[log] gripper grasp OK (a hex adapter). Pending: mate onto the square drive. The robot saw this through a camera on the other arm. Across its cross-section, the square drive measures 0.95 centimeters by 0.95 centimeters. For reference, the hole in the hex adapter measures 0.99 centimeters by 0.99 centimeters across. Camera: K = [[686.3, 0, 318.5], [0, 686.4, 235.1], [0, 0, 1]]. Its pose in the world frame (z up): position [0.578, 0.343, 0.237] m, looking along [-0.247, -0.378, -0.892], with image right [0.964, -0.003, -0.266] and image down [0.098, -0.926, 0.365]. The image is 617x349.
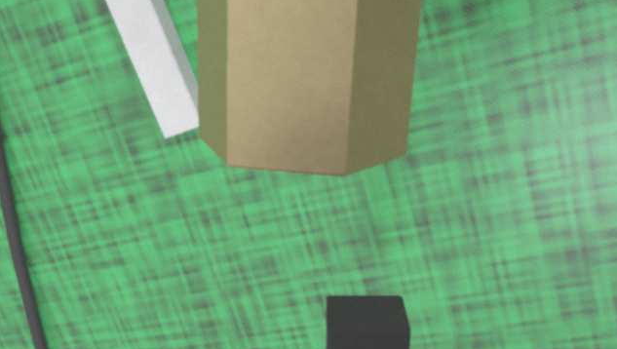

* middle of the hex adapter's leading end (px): [300, 148]
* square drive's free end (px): [366, 313]
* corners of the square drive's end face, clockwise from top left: [325, 295], [402, 295], [411, 333], [326, 333]
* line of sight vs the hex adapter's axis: 76°
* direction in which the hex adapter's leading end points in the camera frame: [-0.05, 0.93, 0.36]
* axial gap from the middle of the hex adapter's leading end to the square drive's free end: 1.99 cm
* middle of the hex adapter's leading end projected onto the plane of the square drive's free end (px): [302, 311]
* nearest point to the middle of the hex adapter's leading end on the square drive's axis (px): [371, 149]
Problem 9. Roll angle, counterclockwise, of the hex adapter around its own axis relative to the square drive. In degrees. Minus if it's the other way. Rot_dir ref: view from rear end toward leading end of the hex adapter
-7
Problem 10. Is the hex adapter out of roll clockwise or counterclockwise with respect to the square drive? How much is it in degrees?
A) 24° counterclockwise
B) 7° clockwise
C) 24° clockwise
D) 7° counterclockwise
B
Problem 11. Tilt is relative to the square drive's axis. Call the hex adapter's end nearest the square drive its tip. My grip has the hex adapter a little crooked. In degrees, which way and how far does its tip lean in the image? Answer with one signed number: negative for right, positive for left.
3°
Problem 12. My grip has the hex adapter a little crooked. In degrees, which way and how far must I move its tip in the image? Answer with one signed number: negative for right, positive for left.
-3°
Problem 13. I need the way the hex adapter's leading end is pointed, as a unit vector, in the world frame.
[-0.05, -1.00, 0.03]
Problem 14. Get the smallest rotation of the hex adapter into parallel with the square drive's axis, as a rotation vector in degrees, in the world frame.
[1, 0, 3]
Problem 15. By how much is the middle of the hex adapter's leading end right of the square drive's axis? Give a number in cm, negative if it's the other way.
-0.76
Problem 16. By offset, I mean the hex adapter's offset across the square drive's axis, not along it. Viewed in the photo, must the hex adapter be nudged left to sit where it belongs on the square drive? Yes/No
No
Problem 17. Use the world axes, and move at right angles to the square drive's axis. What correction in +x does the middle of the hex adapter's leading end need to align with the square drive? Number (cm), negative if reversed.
0.74
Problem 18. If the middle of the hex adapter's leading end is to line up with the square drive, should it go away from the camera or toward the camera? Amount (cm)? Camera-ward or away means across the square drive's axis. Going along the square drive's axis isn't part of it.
toward, 0.01 cm
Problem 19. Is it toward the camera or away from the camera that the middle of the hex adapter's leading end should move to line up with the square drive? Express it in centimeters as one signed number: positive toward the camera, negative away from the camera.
0.01
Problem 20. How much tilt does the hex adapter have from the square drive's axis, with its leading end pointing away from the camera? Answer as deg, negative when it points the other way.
0
